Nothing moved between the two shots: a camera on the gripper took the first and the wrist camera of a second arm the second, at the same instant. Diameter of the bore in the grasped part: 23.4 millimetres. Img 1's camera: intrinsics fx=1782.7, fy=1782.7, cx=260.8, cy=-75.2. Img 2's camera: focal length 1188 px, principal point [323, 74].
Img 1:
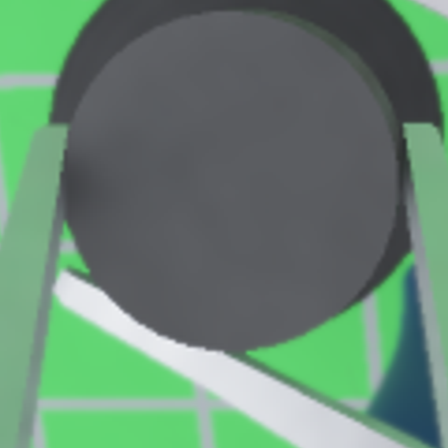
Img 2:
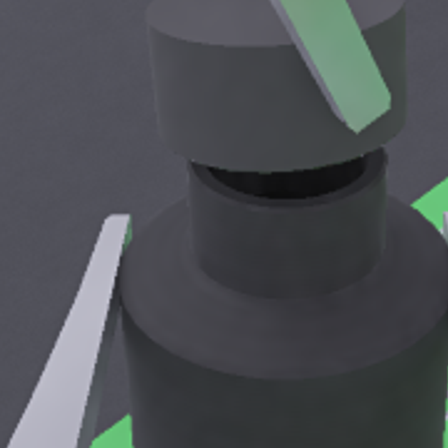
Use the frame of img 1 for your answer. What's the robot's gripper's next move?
Swing the grasped part's tail end 7 deg right, pivoting on its leading end. Then guide it straight on.
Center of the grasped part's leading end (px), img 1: [248, 164]
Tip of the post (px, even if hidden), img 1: [247, 153]
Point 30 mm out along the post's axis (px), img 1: [250, 195]
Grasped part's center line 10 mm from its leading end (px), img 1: [232, 177]
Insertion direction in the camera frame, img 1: [-0.01, 0.03, 1.00]
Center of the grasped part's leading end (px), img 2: [283, 119]
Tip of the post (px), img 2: [287, 153]
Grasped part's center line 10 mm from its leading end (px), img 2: [277, 28]
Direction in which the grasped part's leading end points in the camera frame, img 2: [0.05, 0.93, 0.36]
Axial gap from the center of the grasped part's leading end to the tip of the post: 4 mm
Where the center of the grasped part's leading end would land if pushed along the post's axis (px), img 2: [283, 155]
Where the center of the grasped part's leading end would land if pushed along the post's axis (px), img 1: [247, 159]
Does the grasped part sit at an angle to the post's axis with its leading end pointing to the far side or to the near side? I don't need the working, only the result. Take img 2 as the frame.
Near side
